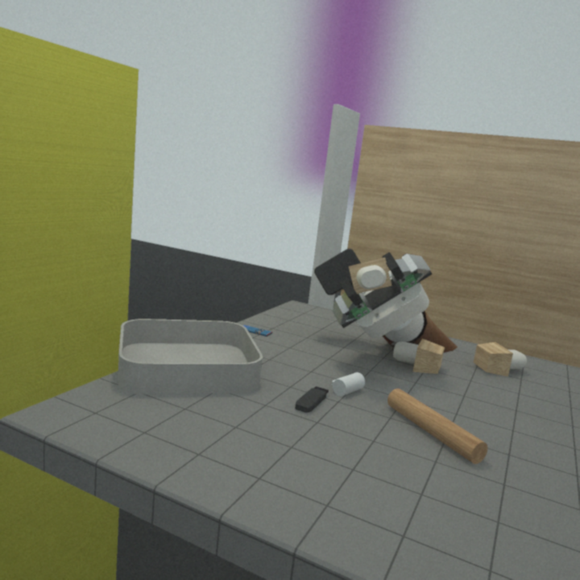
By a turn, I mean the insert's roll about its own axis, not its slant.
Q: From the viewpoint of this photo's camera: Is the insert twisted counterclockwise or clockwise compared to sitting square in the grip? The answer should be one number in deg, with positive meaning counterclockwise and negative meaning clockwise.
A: -19
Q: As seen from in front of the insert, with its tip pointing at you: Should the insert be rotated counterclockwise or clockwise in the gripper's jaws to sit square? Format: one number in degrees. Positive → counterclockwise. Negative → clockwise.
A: 19
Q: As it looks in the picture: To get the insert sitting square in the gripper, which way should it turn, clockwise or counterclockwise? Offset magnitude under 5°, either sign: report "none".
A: Counterclockwise
